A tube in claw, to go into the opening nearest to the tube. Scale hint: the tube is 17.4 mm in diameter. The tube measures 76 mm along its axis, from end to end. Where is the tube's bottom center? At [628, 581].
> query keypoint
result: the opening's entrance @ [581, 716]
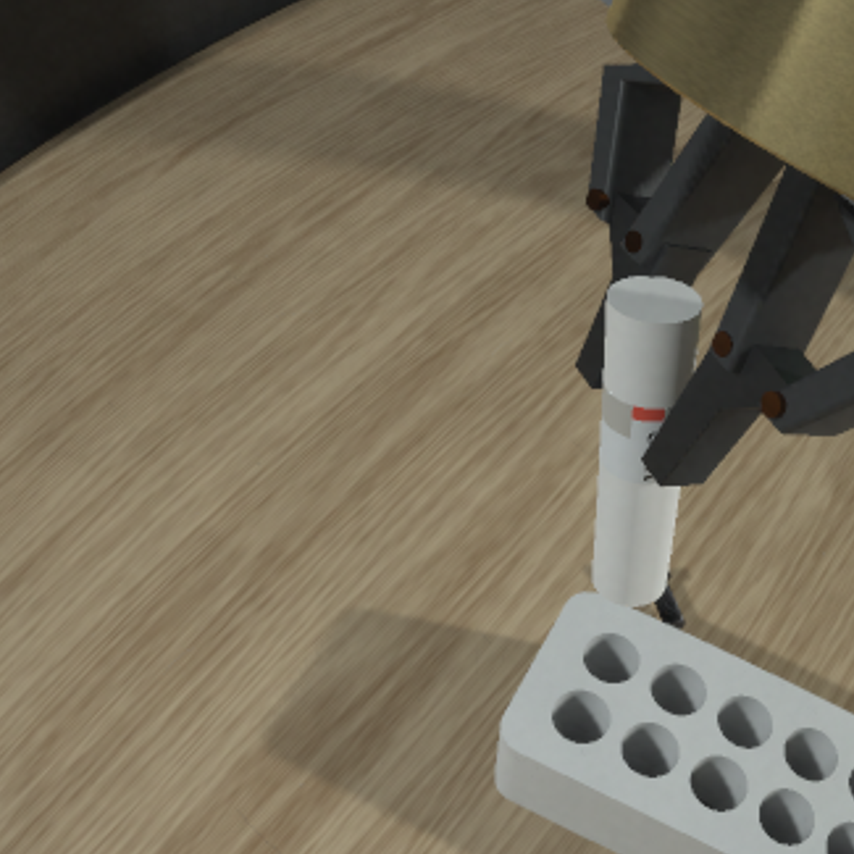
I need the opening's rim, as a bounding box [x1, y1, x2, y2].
[551, 690, 610, 743]
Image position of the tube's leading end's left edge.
[596, 575]
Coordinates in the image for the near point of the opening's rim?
[573, 742]
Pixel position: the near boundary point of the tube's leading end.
[622, 605]
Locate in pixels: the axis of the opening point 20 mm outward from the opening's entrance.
[589, 685]
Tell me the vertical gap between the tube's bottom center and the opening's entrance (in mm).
76.6 mm
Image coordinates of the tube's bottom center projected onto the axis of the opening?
[620, 572]
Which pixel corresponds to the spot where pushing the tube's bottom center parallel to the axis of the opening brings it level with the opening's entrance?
[588, 724]
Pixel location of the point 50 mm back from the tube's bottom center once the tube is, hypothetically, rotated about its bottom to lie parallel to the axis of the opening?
[667, 438]
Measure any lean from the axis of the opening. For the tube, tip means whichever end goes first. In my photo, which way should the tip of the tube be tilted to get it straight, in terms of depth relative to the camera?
Away from the camera
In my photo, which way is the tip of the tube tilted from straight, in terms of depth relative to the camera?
Toward the camera
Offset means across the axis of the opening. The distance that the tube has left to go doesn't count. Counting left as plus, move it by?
2.5 mm
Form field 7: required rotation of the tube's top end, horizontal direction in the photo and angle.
Right, 6°
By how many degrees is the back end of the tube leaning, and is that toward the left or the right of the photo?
6°, toward the left.
